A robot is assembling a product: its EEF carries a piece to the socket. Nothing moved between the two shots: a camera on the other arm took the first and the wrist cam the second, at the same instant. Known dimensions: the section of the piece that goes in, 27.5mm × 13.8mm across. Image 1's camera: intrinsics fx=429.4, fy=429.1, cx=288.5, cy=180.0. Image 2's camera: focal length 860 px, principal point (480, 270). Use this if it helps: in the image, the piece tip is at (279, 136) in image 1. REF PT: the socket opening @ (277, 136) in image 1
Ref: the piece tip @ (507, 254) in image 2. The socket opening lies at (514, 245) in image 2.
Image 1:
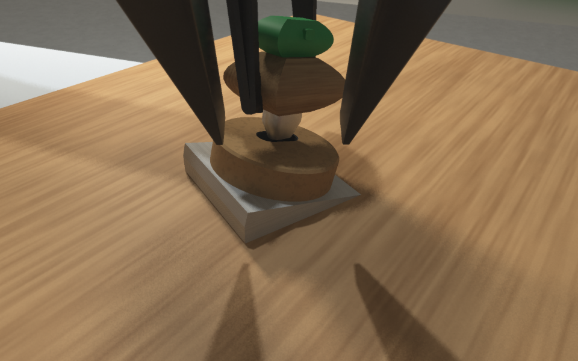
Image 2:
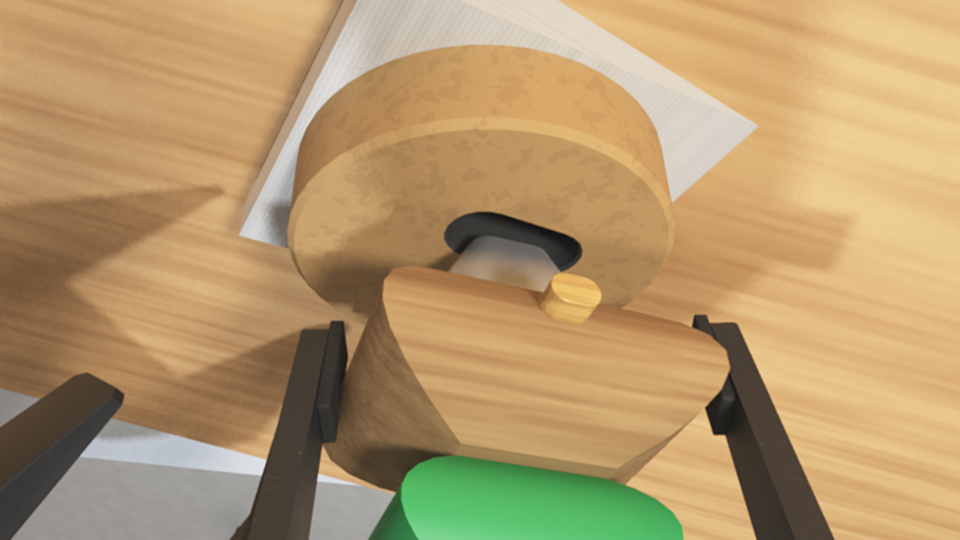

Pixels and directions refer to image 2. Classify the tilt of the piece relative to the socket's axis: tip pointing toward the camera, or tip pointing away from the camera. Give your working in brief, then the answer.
Tip at (507, 254)
50 mm back along its center line: (517, 489)
If it were straight, that would be at (518, 501)
The difference has a component of 11.2 px toward the camera
At about 2.11 px/mm, that's 11.2 / 2.11 = 5.3 mm
Its back end leans asin(5.3 / 50) = 6° that way, so its tip points away from the camera
=> away

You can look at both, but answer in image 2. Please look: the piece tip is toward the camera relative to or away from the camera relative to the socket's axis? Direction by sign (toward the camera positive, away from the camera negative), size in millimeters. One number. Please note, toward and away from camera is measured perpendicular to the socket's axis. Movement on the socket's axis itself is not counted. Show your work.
Image 2: tip at (507, 254), socket at (514, 245)
Image 1: tip at (279, 136), socket at (277, 136)
Let g be the gap along the axis, d the offset away from image 2's camera, and s the offset to the right in image 2
s ≈ -1.5 mm
In image 2 it looks 1.8 mm out along the axis: 0.81 g + 0.58 d = 1.8
In image 1 it looks 1.4 mm across the axis (right is positive): 0.94 d + 0.35 s = 1.4
Solving: g = 0.8 mm, d = 2.0 mm
=> -2.0

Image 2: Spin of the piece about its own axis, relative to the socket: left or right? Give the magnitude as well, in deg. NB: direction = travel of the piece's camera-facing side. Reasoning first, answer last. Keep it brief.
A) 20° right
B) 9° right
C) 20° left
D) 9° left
Across its tip, its midline runs from (468, 245) to (545, 262)
Matched to the socket, that would run from (470, 241) to (542, 266)
So it's rolled about 9° left
=> D

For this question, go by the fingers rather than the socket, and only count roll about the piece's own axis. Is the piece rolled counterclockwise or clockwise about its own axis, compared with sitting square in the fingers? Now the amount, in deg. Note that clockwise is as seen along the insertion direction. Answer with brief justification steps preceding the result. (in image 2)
Across its tip, its midline runs from (468, 245) to (545, 262)
Square in the fingers, that would run from (466, 254) to (548, 254)
So it's rolled about 19° clockwise
=> clockwise, 19°
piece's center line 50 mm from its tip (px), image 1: (290, 53)
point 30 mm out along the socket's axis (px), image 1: (288, 89)
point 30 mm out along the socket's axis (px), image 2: (521, 382)
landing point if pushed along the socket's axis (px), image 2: (507, 251)
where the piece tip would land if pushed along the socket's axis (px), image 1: (279, 137)

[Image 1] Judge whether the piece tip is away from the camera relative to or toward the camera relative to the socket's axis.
toward

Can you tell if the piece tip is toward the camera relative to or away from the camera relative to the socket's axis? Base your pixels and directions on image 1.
toward
